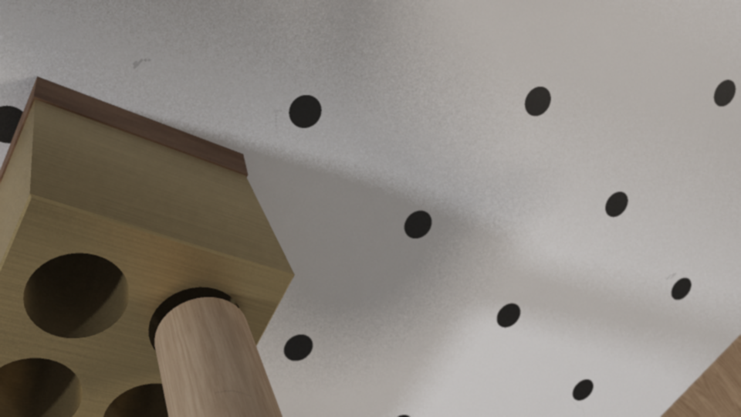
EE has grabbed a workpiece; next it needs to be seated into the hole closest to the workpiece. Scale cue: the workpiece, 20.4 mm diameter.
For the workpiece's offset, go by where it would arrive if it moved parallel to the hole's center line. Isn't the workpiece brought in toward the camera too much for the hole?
No
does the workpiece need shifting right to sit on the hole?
no
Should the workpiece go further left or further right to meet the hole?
left
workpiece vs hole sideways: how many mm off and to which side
0.7 mm, right
